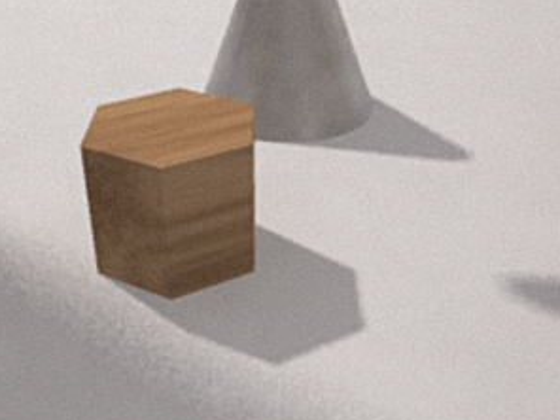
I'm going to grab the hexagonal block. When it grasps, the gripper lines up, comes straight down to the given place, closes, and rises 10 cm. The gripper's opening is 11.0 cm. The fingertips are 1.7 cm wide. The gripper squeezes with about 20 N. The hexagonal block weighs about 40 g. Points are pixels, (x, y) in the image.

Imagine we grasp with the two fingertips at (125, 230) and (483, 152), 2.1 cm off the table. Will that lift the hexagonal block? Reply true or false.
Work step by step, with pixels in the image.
Way in: a finger hits the hexagonal block at (109, 153).
Answer: false
